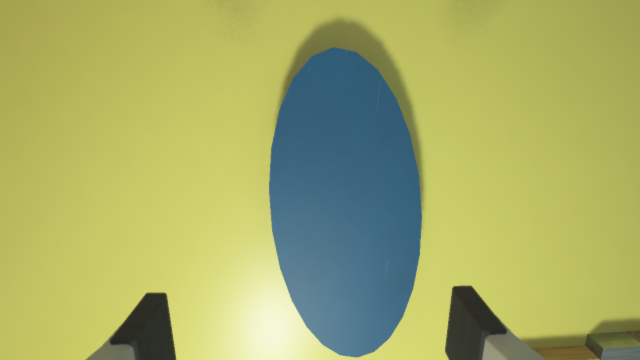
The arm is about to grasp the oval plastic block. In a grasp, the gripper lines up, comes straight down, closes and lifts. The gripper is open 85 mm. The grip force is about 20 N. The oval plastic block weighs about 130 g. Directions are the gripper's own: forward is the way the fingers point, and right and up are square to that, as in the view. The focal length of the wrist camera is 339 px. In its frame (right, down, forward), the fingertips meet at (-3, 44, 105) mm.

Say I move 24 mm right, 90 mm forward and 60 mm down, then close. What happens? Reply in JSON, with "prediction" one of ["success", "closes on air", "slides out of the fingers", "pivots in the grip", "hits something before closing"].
{"prediction": "success"}

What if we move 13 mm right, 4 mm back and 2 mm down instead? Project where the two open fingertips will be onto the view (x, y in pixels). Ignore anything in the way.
(211, 339) and (492, 332)

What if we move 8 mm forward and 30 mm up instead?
(170, 225) and (446, 220)

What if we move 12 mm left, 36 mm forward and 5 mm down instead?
(178, 277) and (384, 273)

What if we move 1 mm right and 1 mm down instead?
(176, 328) and (451, 321)
